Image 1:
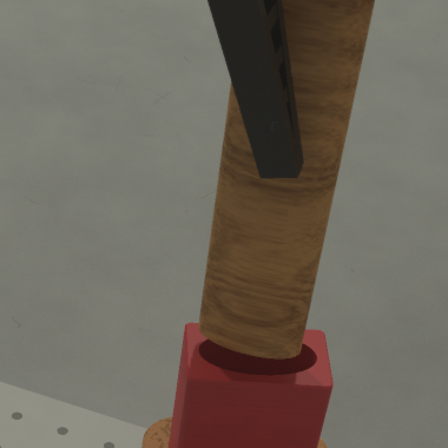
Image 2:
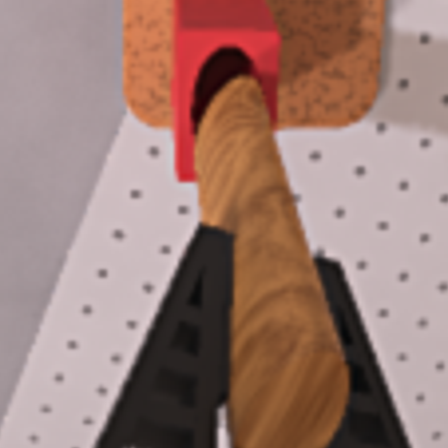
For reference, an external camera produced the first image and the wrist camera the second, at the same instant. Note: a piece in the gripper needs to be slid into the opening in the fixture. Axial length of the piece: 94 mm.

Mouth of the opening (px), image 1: (257, 353)
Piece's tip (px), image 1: (249, 338)
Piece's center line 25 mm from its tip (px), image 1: (262, 258)
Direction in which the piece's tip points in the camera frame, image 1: [-0.05, 0.72, 0.70]
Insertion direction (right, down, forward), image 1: [-0.06, 0.72, 0.69]
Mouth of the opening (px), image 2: (227, 109)
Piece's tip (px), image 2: (228, 130)
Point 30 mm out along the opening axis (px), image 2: (239, 170)
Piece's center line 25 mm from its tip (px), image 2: (238, 184)
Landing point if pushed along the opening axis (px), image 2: (226, 122)
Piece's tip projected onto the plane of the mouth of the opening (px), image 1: (246, 352)
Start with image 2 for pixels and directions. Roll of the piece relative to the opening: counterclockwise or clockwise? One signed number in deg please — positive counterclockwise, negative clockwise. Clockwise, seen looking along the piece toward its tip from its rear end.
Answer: -19
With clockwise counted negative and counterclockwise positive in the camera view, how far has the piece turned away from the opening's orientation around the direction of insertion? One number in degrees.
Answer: -19°
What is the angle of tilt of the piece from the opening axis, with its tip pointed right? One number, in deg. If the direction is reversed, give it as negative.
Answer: 0
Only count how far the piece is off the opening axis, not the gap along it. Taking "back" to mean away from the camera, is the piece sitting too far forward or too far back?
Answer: too far back
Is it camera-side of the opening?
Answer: No.
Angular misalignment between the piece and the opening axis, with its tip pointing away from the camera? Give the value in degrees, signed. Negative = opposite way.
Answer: -1
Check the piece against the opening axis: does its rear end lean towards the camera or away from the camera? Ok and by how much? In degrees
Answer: 1 deg away
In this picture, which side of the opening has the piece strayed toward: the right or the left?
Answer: It has strayed toward the left.
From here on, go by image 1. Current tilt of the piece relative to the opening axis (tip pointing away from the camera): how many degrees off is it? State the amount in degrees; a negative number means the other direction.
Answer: 0
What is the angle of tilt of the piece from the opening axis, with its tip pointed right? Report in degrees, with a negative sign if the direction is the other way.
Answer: +1
